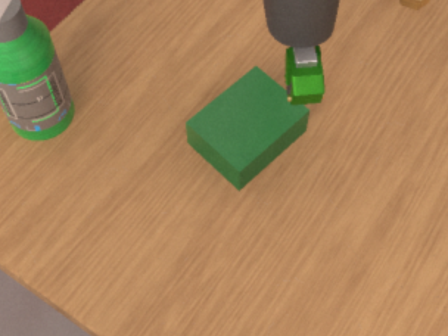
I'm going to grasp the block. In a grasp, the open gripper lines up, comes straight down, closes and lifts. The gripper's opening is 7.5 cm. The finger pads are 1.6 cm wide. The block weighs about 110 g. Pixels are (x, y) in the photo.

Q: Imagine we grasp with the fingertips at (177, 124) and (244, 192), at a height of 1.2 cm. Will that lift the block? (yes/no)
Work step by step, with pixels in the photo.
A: Way in: clear.
The fingers overlap it by 1.9 cm from their tips.
Width at the pads: 5.5 cm
Once gripped, the pads press on it head-on.
Weight: about 110 g
Center of mass: (247, 126), 3.5 cm horizontally from the middle of where it's gripped
The pads can hold that.
Answer: yes
